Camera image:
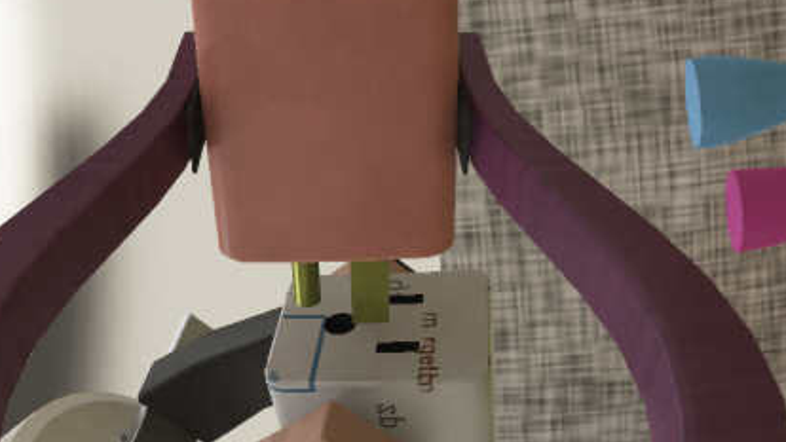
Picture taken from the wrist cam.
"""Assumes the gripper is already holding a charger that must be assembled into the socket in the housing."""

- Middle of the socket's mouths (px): [372, 323]
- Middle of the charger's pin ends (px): [340, 300]
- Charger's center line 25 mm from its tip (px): [335, 182]
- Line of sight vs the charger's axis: 51°
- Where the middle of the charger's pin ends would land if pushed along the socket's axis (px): [345, 322]
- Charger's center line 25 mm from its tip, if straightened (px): [319, 187]
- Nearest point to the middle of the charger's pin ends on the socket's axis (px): [368, 300]
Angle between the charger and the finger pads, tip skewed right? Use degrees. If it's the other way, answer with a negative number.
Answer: 2
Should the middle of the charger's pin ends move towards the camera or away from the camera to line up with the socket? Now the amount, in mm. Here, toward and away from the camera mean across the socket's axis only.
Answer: 1.4 mm towards
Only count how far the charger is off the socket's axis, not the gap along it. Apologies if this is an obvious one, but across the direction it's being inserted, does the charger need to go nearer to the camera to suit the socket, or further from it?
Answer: nearer
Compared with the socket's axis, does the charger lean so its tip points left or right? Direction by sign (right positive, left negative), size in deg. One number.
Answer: -6
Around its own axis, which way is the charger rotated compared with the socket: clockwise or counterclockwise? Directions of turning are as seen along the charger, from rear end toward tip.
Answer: Counterclockwise
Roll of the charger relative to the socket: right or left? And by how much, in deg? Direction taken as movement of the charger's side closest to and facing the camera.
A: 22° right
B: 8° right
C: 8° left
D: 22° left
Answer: B
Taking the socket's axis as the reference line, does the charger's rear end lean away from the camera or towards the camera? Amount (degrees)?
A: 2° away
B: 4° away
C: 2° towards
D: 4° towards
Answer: A
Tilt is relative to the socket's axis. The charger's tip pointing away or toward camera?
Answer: toward
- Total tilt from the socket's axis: 6°
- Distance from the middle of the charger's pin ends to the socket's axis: 5.0 mm
